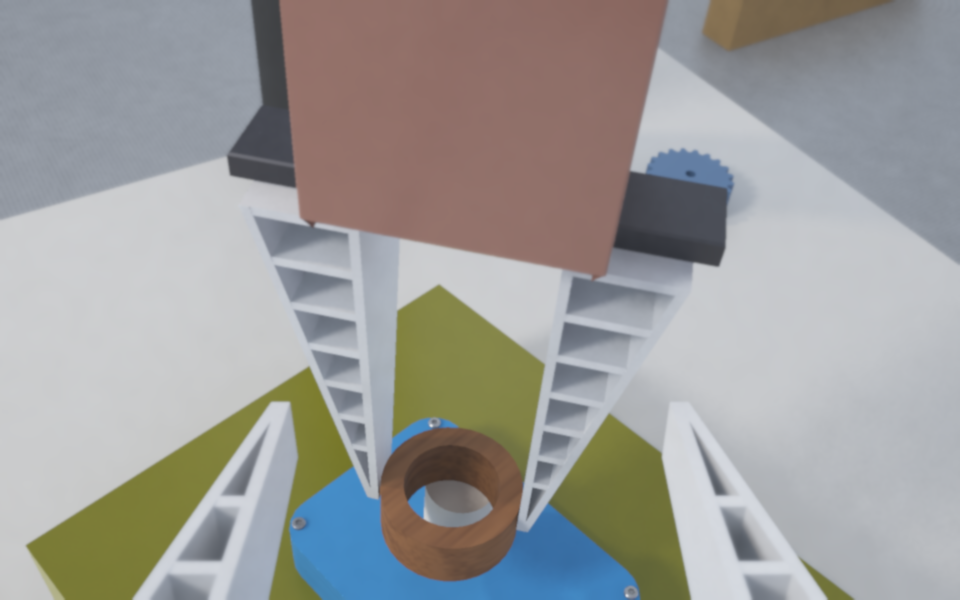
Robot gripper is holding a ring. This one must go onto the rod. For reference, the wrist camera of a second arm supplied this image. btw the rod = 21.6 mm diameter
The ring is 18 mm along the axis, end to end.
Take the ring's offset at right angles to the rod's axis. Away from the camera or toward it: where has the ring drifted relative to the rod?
Toward it
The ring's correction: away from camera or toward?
Away from the camera.
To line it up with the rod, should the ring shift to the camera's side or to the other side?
the other side
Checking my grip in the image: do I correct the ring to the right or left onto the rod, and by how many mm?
Right, 2.6 mm
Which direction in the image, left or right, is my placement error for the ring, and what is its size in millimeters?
Left, 2.6 mm
